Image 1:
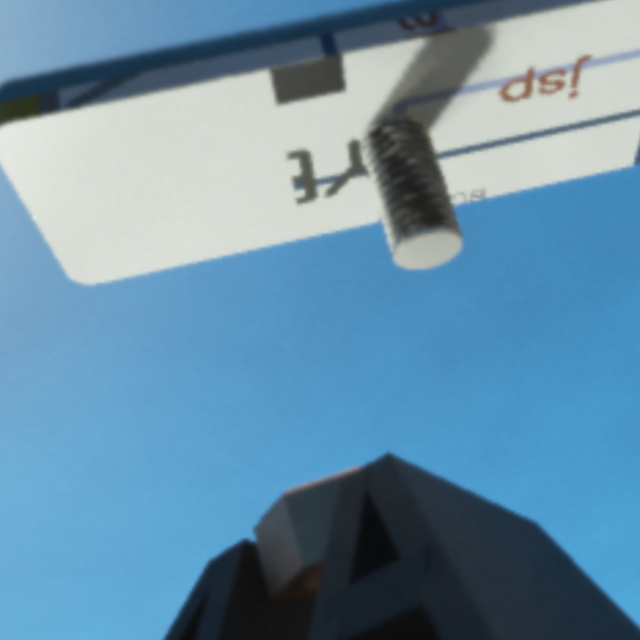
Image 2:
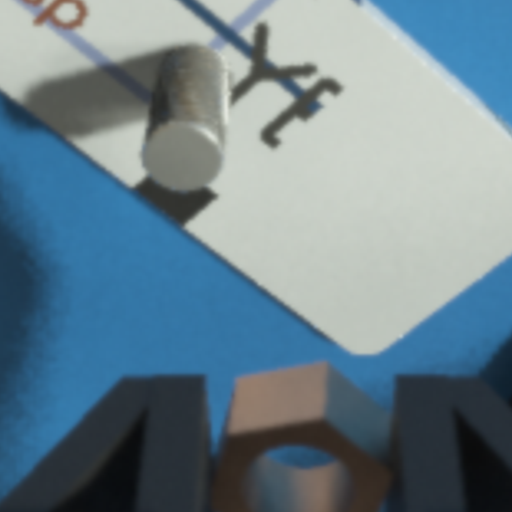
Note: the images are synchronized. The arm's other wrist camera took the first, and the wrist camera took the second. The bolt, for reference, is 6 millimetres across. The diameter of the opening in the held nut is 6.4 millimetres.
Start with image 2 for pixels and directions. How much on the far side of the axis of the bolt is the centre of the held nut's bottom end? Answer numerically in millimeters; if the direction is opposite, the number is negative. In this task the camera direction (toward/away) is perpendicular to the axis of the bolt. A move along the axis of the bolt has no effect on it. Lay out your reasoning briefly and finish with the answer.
Image 2: leading end at (303, 428), bolt at (182, 159)
Image 1: leading end at (328, 497), bolt at (428, 251)
Let g be the gap along the axis, d the offset away from image 2's camera, and s the offset to the right in image 2
s ≈ 9.0 mm
In image 2 it looks 15.2 mm out along the axis: 0.57 g + 0.82 d - 0.07 s = 15.2
In image 1 it looks 14.4 mm out along the axis: 0.87 g - 0.41 d + 0.26 s = 14.4
Solving: g = 17.3 mm, d = 7.3 mm
Answer: 7.3
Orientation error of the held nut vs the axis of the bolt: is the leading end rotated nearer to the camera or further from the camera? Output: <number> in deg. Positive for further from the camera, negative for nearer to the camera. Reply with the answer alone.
4
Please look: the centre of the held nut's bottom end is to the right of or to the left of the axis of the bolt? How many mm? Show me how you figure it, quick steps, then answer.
Leading end at (303, 428), bolt at (182, 159)
Gap along the axis ≈ 17.2 mm
Pushed straight on, it lands at (303, 249)
Its miss has a component of 126.3 px to the right
Scale that way ≈ 14.02 px/mm
Offset = 126.3 / 14.02 = 9.0 mm
Answer: 9.0 mm right
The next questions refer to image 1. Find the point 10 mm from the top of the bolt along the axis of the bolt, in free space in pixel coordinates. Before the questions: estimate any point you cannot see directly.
(462, 365)
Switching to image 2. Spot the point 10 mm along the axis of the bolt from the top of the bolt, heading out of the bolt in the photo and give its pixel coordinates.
(169, 248)
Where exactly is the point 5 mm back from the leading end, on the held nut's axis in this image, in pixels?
(298, 488)
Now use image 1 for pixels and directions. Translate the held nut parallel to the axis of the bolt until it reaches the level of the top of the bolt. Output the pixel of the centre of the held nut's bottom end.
(285, 284)
